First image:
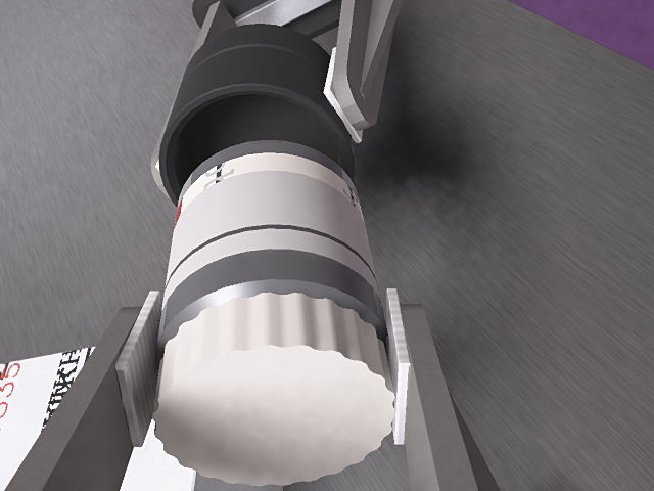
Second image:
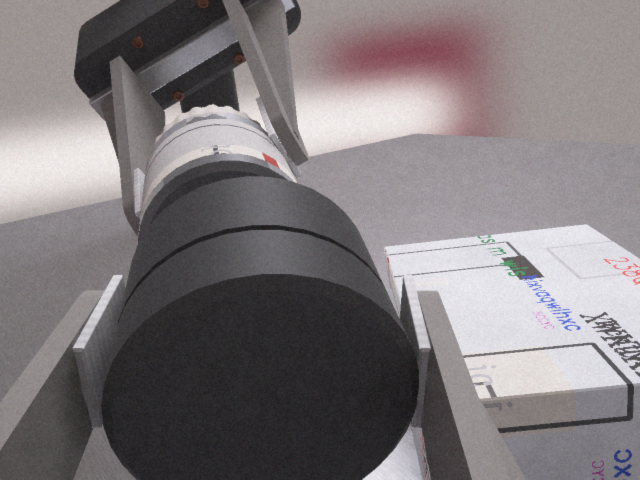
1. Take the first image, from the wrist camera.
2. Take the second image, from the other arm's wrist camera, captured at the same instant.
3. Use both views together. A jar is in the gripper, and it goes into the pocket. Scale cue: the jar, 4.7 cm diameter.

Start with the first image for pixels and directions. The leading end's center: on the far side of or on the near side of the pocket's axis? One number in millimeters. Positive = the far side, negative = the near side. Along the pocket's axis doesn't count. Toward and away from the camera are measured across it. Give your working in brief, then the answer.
The first image: leading end at [269, 214], pocket at [257, 173]
The second image: leading end at [230, 247], pocket at [253, 286]
Let g be the gap along the axis, d the offset away from the first image's camera, and s the offset to the right in the first image
s ≈ 4.3 mm
In the first image it looks 10.0 mm out along the axis: 0.57 g + 0.82 d - 0.02 s = 10.0
In the second image it looks 10.9 mm out along the axis: 0.54 g - 0.69 d - 0.48 s = 10.9
Solving: g = 21.0 mm, d = -2.3 mm
Answer: -2.3
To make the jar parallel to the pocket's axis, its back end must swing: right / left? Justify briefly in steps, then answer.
Leading end at [269, 214]
50 mm back along its center line: [275, 367]
If it were straight, that would be at [258, 368]
The difference has a component of 16.4 px right
At about 5.01 px/mm, that's 16.4 / 5.01 = 3.3 mm
Its back end leans asin(3.3 / 50) = 4° that way, so its leading end points left
Answer: left
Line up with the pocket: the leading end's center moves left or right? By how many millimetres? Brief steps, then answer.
Leading end at [269, 214], pocket at [257, 173]
Gap along the axis ≈ 21.1 mm
Pushed straight in, it lands at [273, 168]
Its miss has a component of 15.2 px right
Scale that way ≈ 3.5 px/mm
Offset = 15.2 / 3.5 = 4.3 mm
Answer: left, 4.3 mm
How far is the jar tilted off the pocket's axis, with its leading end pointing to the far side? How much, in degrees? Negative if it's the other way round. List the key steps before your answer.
If it were straight, the jar would be seen about 38° from end-on
It's seen about 38° from end-on
Its back end leans 38 - 38 = 0°
Answer: 0
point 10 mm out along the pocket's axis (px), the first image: [255, 194]
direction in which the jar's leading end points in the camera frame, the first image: [-0.09, -0.65, 0.75]
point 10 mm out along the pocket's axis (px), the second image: [250, 264]
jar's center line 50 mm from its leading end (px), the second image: [217, 180]
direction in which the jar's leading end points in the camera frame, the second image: [0.21, 0.44, -0.87]
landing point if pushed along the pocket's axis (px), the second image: [232, 291]
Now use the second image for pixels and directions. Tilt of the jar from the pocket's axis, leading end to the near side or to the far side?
near side
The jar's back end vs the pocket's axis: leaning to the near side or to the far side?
far side
